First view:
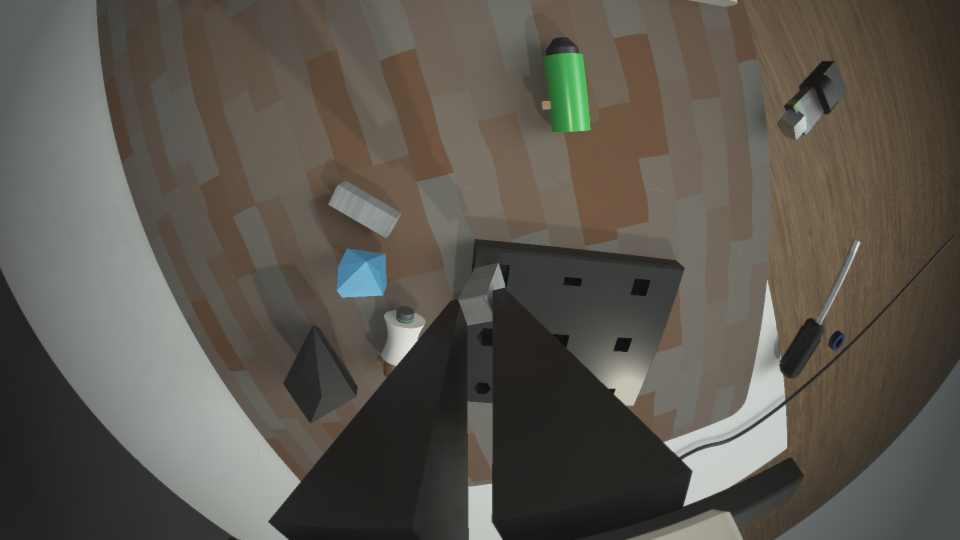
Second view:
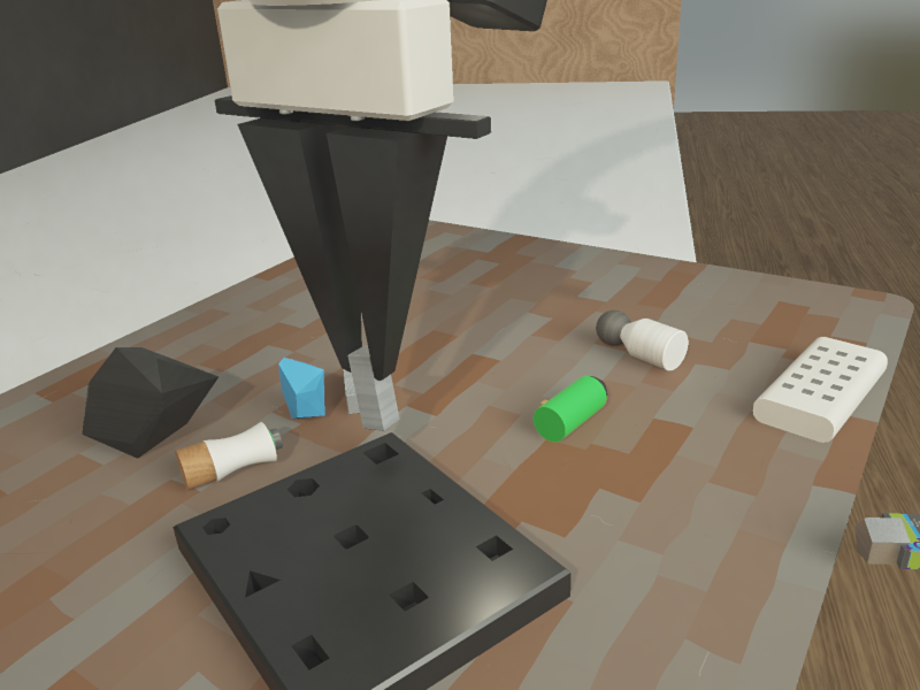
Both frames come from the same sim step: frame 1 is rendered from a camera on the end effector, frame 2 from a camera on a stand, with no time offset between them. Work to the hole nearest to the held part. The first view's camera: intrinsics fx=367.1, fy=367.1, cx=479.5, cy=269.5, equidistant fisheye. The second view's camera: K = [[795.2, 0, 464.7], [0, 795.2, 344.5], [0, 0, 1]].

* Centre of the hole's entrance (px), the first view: (496, 275)
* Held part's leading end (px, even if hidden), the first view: (490, 276)
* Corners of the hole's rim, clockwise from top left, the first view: (486, 263), (509, 265), (506, 286), (483, 284)
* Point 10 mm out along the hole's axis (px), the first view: (497, 283)
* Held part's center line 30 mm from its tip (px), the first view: (478, 304)
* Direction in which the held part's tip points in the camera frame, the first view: [0.18, -0.37, 0.91]
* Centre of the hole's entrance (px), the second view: (380, 453)
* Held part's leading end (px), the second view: (381, 424)
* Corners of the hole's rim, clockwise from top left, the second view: (362, 452), (385, 442), (399, 454), (376, 464)
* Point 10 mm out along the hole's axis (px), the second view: (378, 434)
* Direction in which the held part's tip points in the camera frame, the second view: [0.15, 0.94, 0.32]
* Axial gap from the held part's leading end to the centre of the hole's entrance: 11.3 mm
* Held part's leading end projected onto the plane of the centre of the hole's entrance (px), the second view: (384, 445)
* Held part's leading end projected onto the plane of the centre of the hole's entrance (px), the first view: (489, 266)

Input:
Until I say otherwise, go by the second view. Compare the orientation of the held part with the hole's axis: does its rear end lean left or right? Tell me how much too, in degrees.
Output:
Left, 5 degrees

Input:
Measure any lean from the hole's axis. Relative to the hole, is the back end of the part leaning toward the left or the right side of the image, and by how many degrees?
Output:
Toward the left side, 5 degrees

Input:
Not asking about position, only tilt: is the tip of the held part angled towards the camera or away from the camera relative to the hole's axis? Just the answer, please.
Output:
Towards

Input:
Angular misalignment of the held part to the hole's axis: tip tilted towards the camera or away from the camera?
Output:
Towards

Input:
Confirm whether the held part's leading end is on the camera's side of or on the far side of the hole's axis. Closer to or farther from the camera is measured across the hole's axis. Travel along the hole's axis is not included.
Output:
Far side

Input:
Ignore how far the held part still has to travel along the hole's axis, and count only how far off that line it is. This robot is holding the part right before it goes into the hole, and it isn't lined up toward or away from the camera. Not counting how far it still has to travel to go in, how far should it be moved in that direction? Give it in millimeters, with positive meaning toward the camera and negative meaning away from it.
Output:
+5.5 mm

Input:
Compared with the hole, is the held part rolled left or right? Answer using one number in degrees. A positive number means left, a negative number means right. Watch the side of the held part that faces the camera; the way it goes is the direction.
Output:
-23

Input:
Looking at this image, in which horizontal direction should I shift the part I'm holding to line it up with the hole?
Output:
To the left.

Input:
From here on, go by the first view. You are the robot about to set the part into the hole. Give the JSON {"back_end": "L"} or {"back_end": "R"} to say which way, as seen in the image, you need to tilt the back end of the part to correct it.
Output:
{"back_end": "R"}

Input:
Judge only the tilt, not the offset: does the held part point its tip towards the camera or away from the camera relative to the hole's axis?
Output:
Away

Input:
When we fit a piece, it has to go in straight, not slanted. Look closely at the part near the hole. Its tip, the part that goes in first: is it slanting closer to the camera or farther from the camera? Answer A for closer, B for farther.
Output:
B

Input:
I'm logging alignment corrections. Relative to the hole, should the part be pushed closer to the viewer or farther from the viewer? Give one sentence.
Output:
It should be pushed farther from the viewer.

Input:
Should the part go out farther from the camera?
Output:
Yes
